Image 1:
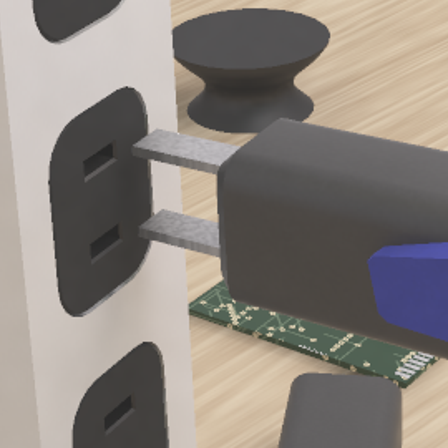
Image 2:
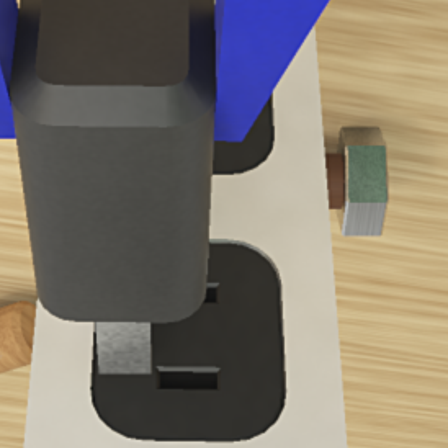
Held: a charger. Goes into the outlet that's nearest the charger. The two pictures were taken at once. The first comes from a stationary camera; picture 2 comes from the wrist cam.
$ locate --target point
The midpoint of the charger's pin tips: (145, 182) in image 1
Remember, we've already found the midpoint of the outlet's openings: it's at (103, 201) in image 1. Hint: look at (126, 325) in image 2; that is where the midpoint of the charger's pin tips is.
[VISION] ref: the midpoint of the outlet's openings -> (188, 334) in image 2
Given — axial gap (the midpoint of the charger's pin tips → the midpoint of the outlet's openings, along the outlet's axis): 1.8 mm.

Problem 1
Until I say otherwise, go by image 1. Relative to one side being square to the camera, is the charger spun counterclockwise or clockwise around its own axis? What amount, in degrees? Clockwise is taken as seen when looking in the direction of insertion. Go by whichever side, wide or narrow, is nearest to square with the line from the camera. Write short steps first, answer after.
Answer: Across its tip, its midline runs from (142, 136) to (148, 226)
Square to the camera, that would run from (157, 133) to (134, 231)
So it's rolled about 31° counterclockwise
So: Counterclockwise, 31°
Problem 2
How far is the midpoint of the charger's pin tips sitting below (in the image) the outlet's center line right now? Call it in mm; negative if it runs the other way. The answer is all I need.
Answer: -4.1
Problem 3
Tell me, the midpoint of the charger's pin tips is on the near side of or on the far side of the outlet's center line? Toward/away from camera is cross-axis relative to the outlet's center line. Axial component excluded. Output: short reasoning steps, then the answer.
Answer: Image 1: tip at (145, 182), outlet at (103, 201)
Image 2: tip at (126, 325), outlet at (188, 334)
Let g be the gap along the axis, d the offset away from image 1's camera, and s the offset downward in image 1
s ≈ -4.1 mm
In image 1 it looks 5.1 mm out along the axis: 0.85 g + 0.53 d = 5.1
In image 2 it looks -7.8 mm across the axis (right is positive): -0.87 d + 0.5 s = -7.8
Solving: g = 1.9 mm, d = 6.6 mm
So: Far side
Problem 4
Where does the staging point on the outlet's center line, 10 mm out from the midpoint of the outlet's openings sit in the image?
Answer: (164, 217)
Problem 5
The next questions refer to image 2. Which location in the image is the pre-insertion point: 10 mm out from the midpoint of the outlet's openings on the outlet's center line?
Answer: (190, 290)
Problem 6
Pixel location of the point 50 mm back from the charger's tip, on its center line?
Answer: (115, 43)
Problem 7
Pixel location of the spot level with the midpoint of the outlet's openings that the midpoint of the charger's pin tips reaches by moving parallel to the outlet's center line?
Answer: (127, 333)
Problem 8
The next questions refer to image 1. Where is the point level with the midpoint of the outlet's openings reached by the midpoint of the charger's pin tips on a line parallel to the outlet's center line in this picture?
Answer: (134, 179)
